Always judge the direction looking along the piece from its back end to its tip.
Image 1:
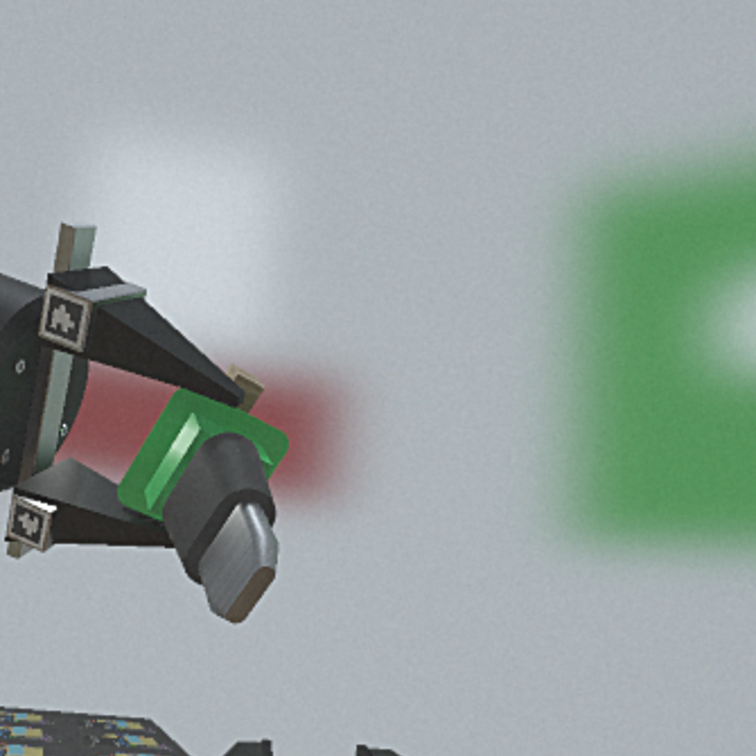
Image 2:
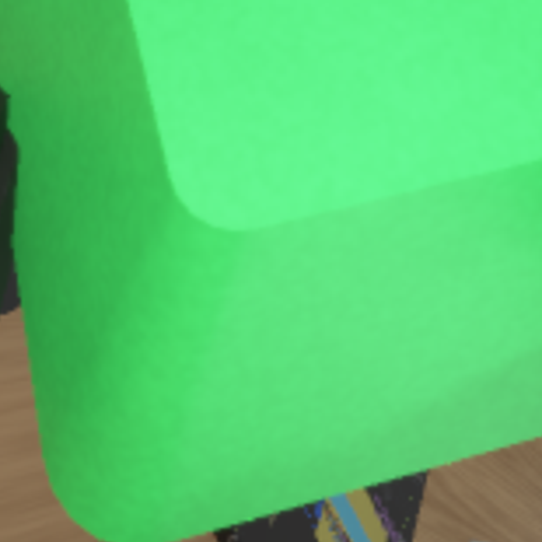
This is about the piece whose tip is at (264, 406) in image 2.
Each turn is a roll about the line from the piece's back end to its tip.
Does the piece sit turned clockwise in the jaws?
No
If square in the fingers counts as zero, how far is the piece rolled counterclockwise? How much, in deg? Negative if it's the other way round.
+16.7
